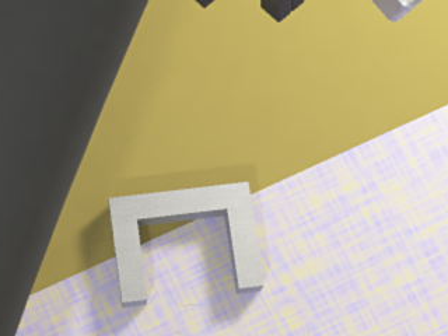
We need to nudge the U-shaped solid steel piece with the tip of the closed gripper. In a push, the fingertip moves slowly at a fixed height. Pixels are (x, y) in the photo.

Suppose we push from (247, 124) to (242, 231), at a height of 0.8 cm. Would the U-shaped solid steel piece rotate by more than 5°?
Yes
